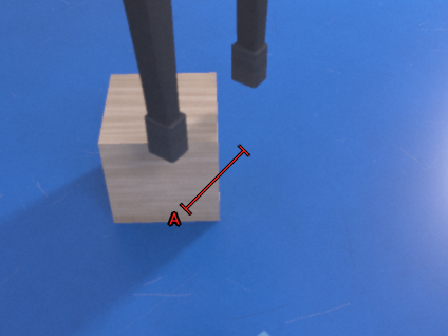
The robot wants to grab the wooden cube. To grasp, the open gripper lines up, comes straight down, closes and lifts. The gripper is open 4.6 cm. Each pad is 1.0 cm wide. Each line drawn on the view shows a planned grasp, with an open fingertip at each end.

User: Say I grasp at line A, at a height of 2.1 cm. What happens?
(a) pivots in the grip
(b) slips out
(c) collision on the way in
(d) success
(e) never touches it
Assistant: b
